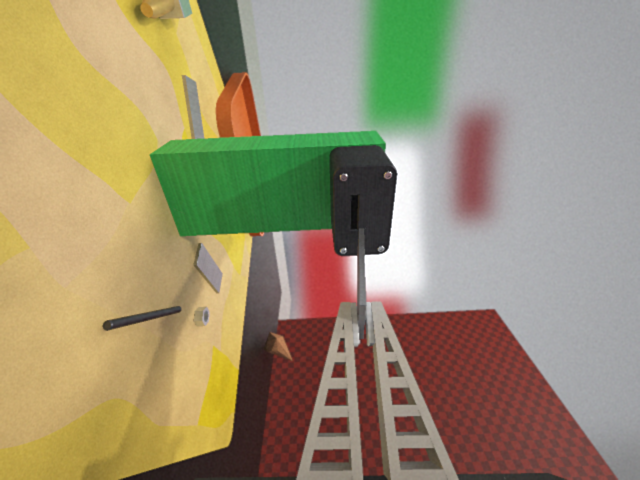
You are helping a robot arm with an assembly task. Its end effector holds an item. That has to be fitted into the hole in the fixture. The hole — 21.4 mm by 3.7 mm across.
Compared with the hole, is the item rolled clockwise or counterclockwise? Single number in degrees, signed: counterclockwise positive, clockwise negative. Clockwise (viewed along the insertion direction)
-1

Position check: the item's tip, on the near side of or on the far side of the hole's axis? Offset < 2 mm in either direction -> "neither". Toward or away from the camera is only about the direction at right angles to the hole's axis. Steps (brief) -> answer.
Leading end at [360, 243], hole at [354, 213]
Gap along the axis ≈ 7.2 mm
Pushed straight in, it lands at [358, 236]
Its miss has a component of 23.3 px to the far side
Scale that way ≈ 1.49 px/mm
Offset = 23.3 / 1.49 = 15.6 mm
Answer: Far side

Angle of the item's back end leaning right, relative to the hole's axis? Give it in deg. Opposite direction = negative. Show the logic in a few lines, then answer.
Leading end at [360, 243]
50 mm back along its center line: [361, 313]
If it were straight, that would be at [377, 312]
The difference has a component of 15.7 px left
At about 2.41 px/mm, that's 15.7 / 2.41 = 6.5 mm
Its back end leans asin(6.5 / 50) = 7° that way, so its leading end points right
Answer: -7
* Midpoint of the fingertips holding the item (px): [360, 303]
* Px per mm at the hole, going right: 1.8
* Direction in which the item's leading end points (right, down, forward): [0.10, -0.55, 0.83]
